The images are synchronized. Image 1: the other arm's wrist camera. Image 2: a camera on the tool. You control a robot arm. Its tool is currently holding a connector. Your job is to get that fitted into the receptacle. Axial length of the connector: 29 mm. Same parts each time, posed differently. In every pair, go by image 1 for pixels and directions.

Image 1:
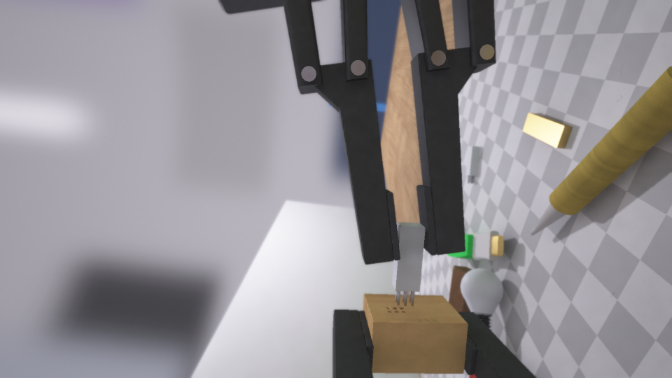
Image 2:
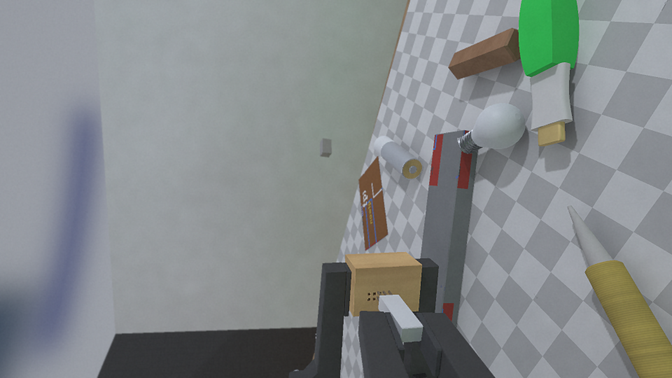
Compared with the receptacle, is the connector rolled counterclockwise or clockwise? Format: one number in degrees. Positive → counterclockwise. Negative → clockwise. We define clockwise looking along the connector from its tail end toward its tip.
-1

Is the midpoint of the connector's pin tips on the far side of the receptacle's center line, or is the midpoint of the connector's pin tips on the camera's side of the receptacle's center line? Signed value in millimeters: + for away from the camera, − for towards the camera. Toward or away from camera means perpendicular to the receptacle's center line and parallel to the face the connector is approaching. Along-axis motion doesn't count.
2.5

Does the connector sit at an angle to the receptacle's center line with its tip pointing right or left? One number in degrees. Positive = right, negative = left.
-1

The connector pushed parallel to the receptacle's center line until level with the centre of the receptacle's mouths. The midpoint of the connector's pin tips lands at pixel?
[404, 307]

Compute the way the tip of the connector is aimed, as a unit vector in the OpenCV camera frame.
[-0.05, 0.99, 0.14]

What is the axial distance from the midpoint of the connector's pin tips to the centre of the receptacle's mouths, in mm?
1.6

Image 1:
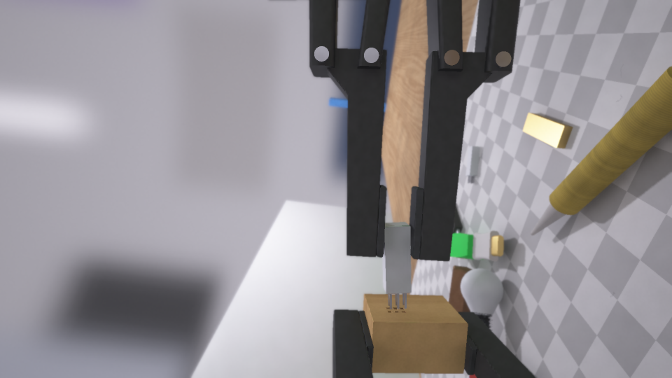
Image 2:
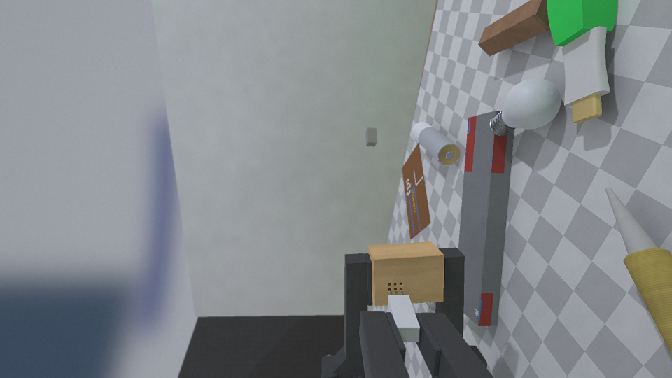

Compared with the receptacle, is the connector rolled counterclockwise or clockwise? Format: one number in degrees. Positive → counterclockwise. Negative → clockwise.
-1

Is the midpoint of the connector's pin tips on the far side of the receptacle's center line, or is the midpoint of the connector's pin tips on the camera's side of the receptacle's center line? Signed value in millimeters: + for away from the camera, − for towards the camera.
-2.3

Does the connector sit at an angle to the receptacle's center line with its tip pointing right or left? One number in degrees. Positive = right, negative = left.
5

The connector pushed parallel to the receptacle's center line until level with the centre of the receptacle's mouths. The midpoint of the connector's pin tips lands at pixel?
[397, 312]

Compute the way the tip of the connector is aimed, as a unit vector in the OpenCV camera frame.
[0.04, 0.99, 0.11]

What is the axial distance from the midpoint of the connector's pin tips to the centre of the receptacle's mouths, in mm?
2.3

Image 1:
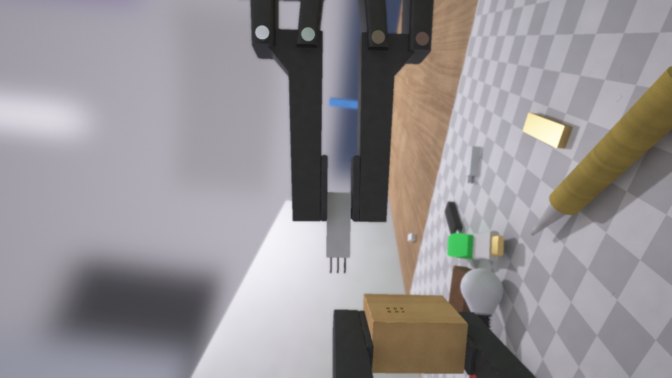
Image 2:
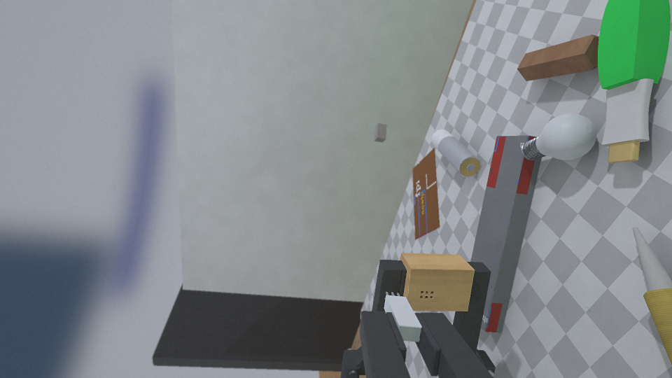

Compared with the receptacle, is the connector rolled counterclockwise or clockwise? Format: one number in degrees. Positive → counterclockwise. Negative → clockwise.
-4

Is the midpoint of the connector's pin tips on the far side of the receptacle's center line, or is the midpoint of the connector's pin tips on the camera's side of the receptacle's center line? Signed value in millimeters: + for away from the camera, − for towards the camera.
2.5

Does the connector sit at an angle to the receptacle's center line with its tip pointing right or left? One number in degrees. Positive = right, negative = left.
2

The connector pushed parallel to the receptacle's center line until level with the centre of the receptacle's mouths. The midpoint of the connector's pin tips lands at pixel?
[336, 301]

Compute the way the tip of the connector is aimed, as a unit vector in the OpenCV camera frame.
[-0.01, 1.00, 0.02]

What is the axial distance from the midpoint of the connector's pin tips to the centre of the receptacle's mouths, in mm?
11.2

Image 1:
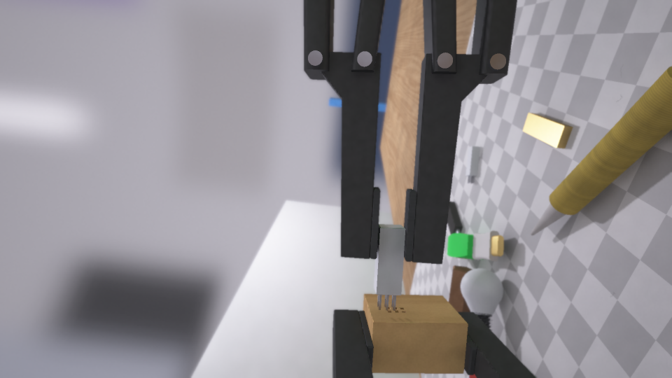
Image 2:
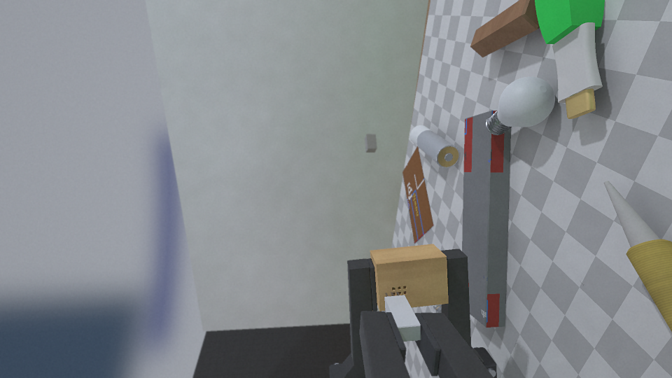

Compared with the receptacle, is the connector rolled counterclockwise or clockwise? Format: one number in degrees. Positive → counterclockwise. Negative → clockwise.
-1

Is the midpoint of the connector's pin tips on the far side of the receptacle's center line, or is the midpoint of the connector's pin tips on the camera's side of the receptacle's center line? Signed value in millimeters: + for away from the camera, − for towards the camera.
-2.2

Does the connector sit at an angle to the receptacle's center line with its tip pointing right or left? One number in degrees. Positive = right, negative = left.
0

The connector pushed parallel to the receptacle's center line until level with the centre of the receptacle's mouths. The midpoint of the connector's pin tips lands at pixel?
[385, 311]

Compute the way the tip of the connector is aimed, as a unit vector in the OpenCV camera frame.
[-0.05, 0.99, 0.10]

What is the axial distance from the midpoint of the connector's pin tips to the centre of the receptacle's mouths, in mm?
1.2
